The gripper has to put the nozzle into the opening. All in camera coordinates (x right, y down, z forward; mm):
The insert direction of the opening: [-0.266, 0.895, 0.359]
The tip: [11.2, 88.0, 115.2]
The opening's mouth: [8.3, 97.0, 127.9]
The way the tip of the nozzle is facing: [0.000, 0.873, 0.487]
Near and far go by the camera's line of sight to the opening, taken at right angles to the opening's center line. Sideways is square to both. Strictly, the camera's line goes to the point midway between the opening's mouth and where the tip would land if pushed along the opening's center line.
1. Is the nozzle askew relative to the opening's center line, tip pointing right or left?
right
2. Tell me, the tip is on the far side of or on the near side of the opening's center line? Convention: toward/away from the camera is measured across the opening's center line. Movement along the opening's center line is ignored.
near side
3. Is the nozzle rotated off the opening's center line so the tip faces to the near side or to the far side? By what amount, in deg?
far side, 14°
